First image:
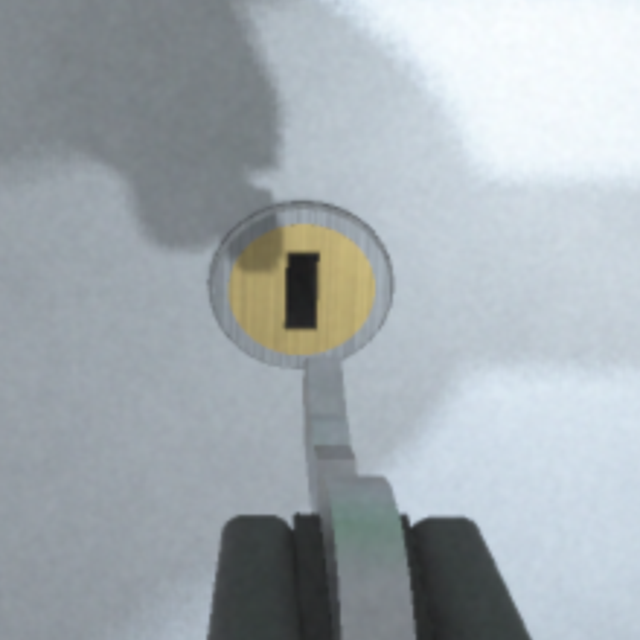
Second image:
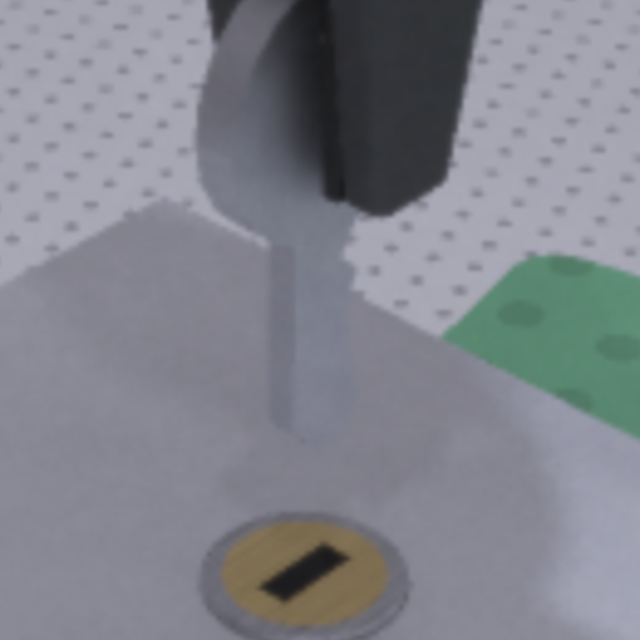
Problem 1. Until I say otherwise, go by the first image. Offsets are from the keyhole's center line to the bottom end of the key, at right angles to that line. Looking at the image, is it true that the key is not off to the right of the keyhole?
No
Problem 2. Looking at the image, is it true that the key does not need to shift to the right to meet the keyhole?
Yes
